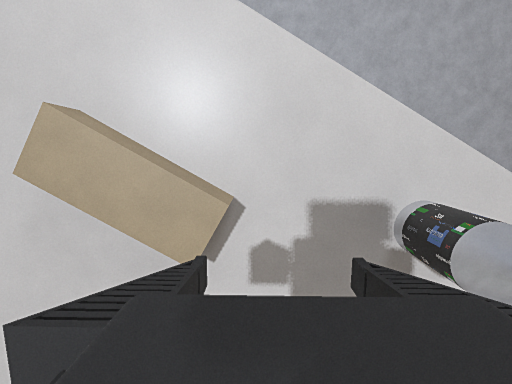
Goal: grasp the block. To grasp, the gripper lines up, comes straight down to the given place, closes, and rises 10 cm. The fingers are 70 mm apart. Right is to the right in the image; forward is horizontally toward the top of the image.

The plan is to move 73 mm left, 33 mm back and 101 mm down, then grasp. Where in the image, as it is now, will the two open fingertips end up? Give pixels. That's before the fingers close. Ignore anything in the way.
(148, 254) and (227, 255)

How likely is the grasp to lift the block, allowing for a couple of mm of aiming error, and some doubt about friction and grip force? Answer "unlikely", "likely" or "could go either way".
unlikely

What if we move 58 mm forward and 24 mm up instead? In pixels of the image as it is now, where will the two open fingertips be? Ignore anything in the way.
(190, 151) and (382, 152)

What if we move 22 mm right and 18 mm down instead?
(252, 256) and (380, 258)

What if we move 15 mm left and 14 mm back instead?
(178, 296) and (319, 298)

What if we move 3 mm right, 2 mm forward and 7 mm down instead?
(216, 260) and (353, 262)

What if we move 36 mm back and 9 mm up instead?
(205, 350) and (352, 352)

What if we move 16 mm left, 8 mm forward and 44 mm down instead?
(195, 228) and (303, 229)

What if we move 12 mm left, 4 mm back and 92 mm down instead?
(214, 226) and (298, 227)

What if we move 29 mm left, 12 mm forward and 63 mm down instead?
(184, 216) and (281, 217)
